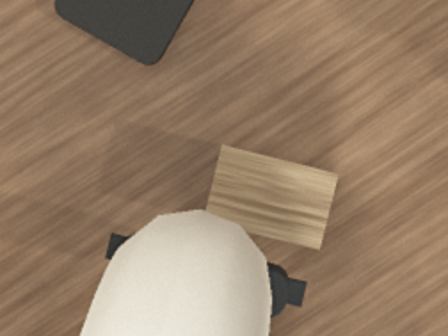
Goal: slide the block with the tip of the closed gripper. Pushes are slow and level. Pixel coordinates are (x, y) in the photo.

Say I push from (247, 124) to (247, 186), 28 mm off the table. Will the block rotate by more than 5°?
Yes.

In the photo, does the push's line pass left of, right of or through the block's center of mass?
Left of it

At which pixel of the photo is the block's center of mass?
(271, 196)
